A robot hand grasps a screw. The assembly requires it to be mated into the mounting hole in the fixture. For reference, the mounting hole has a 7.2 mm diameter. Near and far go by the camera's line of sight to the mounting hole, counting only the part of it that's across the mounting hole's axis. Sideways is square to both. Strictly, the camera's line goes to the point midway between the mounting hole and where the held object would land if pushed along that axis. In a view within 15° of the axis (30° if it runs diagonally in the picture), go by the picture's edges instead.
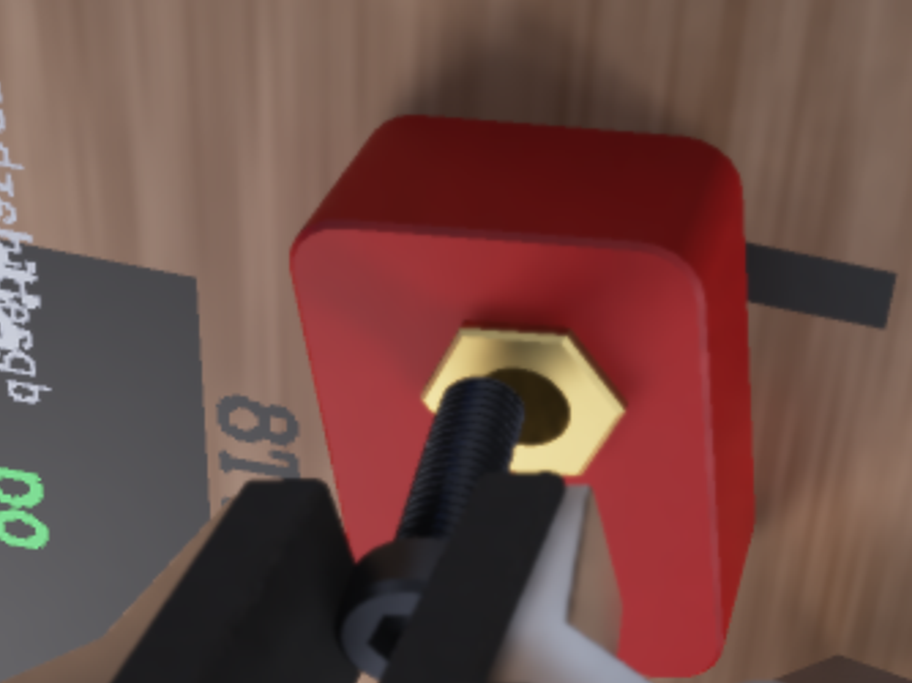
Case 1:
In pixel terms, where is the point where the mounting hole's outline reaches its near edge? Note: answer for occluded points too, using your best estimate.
(537, 373)
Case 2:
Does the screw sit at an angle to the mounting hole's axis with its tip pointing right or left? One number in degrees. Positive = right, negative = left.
-5.8
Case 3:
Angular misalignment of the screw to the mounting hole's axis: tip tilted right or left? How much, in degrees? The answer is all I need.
5.8 deg left
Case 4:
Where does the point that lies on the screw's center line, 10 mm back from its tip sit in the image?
(456, 496)
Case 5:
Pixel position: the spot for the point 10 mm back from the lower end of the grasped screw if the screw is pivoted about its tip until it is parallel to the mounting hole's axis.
(439, 495)
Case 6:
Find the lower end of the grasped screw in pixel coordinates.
(482, 406)
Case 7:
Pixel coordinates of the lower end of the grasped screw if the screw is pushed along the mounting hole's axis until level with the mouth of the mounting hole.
(489, 393)
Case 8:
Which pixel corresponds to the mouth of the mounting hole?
(521, 407)
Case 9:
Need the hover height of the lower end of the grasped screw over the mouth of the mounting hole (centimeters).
0.17
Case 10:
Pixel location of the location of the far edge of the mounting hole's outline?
(504, 441)
